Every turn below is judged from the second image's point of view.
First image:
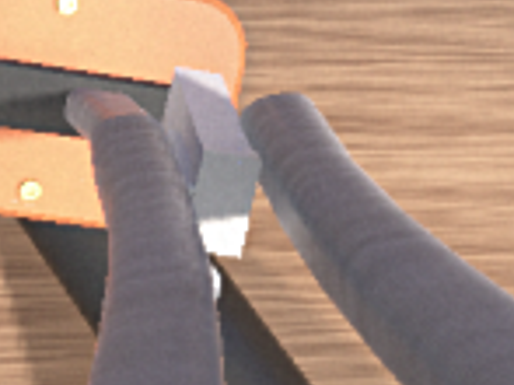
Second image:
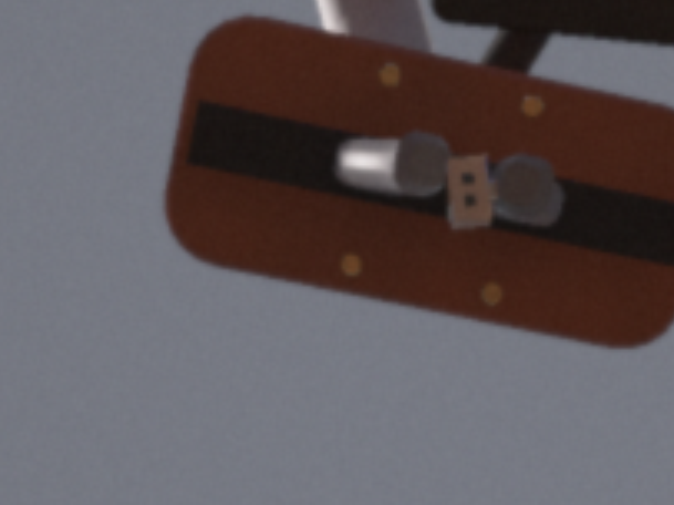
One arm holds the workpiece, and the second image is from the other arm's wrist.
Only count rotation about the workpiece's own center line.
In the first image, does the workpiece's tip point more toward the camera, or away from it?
Away
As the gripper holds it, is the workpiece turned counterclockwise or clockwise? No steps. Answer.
Counterclockwise
